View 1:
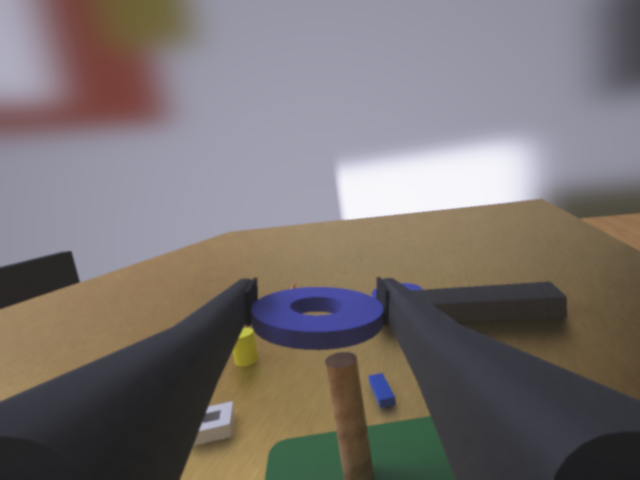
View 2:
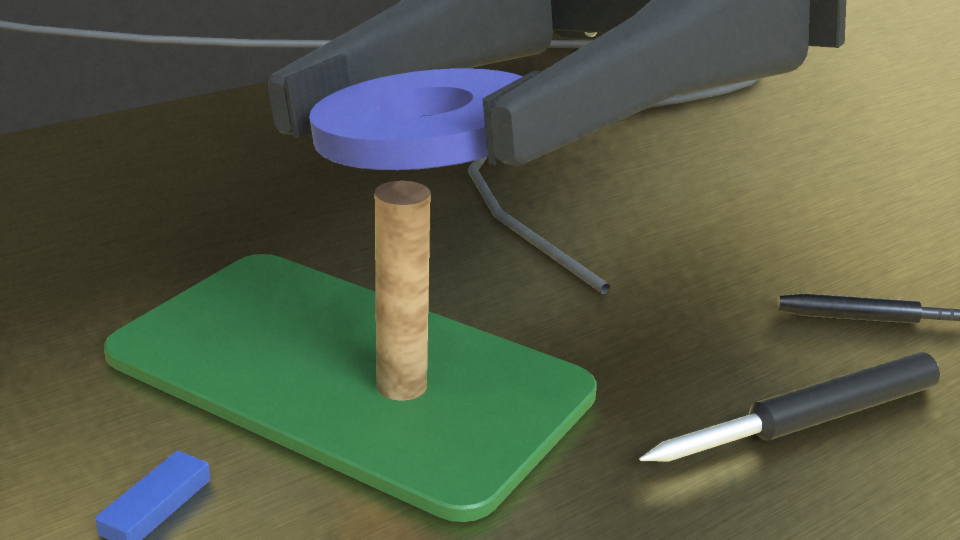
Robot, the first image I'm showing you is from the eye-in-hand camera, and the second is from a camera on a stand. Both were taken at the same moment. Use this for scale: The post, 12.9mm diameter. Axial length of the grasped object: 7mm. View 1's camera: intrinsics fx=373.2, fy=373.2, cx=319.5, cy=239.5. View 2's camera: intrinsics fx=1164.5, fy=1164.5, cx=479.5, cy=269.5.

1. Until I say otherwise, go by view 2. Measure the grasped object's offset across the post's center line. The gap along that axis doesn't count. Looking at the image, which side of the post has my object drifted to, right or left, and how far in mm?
Right, 5.6 mm
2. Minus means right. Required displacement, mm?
5.6 mm
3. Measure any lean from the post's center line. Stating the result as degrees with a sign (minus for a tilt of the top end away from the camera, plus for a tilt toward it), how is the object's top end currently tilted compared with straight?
-4.6°
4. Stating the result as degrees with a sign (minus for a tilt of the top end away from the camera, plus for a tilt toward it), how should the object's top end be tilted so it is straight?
+4.6°
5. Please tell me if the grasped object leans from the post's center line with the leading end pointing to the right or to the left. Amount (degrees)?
right, 7.2°
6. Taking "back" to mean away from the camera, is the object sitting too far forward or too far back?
too far forward
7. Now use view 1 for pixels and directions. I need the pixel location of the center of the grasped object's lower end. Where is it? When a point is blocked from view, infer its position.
(317, 321)
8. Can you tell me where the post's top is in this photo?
(341, 359)
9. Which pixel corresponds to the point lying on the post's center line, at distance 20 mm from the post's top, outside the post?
(333, 312)
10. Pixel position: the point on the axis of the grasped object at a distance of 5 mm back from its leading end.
(317, 309)
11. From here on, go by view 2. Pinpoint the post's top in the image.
(402, 192)
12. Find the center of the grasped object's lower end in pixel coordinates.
(428, 129)
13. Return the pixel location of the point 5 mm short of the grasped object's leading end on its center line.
(425, 107)
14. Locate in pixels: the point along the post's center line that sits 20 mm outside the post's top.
(402, 111)
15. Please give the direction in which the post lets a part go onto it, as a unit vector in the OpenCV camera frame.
[-0.04, 0.87, 0.49]
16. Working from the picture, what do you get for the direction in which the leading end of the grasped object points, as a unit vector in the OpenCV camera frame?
[0.09, 0.90, 0.42]
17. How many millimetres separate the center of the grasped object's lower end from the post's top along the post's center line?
17.4 mm
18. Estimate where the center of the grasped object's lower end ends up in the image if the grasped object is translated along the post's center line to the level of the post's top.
(427, 200)
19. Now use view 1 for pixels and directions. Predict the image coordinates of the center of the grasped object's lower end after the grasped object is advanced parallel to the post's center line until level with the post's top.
(323, 362)
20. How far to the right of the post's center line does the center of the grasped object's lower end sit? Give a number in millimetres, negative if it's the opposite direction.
-6.9
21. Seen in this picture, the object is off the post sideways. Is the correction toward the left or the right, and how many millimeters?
Toward the right, 6.9 mm
